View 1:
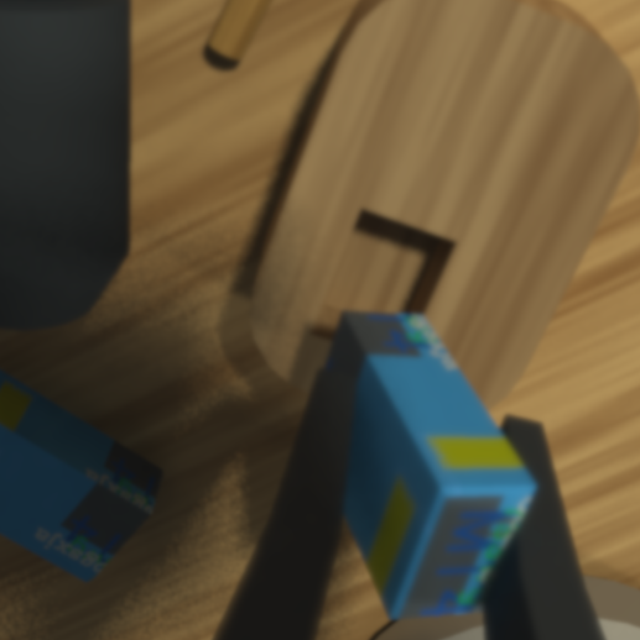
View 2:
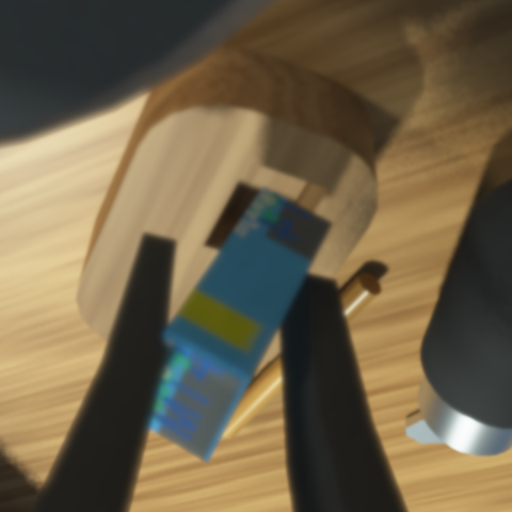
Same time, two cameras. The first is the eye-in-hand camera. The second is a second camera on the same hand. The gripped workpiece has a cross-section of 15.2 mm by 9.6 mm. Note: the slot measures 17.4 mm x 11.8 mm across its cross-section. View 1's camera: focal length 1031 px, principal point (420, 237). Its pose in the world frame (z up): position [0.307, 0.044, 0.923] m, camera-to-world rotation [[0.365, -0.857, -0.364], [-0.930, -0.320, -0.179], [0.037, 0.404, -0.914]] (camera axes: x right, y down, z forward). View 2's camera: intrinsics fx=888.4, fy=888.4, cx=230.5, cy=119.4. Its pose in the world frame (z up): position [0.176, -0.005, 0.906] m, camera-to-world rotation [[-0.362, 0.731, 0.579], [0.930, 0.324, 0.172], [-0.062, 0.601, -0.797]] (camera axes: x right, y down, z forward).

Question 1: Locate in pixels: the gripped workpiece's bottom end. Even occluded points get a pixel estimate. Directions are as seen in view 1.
(362, 368)
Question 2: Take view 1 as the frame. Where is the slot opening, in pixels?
(382, 288)
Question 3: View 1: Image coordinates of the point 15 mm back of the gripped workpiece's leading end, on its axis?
(410, 457)
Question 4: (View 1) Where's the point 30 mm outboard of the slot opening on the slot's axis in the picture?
(383, 437)
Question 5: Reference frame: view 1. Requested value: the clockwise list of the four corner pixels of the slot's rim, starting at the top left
(361, 208), (457, 242), (401, 364), (309, 334)
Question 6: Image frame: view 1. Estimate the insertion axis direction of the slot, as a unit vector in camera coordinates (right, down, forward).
[-0.04, -0.40, 0.91]
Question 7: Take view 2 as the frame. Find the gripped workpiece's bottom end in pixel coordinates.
(279, 244)
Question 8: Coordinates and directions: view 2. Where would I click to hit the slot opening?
(263, 218)
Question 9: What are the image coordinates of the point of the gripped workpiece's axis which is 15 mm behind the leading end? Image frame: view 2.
(235, 318)
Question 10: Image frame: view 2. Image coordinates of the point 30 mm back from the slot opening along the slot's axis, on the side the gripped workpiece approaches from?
(255, 399)
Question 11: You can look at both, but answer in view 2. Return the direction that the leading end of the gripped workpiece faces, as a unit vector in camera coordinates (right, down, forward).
[0.38, -0.45, 0.80]
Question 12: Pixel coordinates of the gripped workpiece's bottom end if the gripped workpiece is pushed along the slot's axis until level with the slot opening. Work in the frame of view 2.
(281, 193)
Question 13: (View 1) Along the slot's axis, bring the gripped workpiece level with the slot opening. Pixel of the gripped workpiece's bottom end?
(363, 325)
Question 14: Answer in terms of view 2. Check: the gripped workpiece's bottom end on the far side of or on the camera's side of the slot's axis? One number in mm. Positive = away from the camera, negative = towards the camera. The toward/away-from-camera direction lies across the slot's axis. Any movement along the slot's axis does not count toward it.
-4.8
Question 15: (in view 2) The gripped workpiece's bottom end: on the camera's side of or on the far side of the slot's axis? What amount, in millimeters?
4.8 mm to the camera's side
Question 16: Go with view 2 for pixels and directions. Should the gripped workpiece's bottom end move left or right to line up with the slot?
left
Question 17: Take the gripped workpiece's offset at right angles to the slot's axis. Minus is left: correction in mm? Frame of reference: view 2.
-2.3 mm
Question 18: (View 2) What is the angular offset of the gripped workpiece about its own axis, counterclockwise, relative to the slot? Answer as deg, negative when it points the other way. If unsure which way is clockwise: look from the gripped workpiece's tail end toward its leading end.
+5
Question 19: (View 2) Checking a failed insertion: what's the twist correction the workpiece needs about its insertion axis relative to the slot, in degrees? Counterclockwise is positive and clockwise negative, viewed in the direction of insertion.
-5°
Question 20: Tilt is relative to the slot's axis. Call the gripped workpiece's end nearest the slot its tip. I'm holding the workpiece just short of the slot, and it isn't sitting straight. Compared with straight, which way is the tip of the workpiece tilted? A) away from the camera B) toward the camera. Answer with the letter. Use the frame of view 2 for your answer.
A
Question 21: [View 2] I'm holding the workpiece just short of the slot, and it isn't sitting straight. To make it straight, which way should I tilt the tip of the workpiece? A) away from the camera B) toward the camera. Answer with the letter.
B
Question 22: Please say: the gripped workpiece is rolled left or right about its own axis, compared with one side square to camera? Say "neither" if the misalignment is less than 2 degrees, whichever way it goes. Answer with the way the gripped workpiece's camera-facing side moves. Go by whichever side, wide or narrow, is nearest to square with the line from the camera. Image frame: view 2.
left
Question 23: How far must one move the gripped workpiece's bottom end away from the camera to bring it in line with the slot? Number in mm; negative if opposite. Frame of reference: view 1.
-4.9
